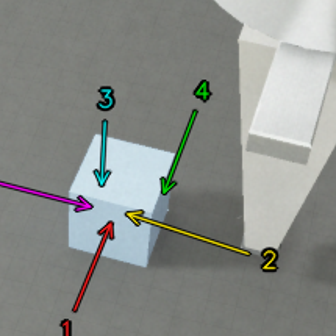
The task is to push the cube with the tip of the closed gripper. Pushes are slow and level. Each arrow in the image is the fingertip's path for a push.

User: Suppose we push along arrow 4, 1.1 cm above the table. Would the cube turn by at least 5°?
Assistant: Yes
